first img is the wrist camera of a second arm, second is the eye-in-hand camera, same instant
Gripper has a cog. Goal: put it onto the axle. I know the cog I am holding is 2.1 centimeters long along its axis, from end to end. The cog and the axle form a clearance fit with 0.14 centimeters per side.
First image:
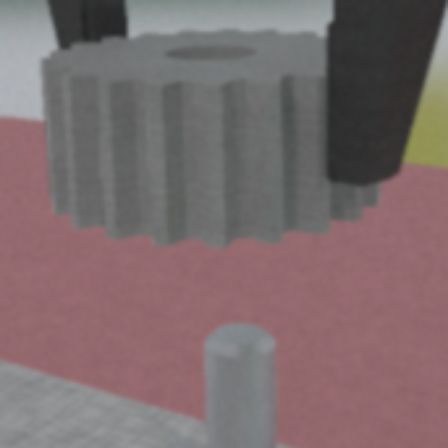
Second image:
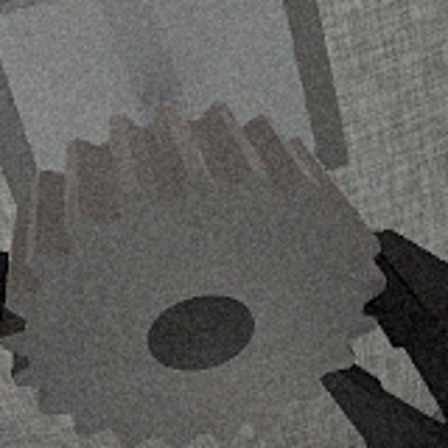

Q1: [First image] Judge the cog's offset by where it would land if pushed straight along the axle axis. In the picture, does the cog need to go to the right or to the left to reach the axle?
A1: It needs to go to the right.
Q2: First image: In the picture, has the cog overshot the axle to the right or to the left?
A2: It has overshot to the left.
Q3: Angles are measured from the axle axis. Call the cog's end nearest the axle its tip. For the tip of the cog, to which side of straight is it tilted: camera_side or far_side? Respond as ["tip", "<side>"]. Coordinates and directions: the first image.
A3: ["tip", "far_side"]
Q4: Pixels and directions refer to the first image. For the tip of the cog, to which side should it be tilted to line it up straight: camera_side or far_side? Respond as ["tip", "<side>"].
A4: ["tip", "camera_side"]
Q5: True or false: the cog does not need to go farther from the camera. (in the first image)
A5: True
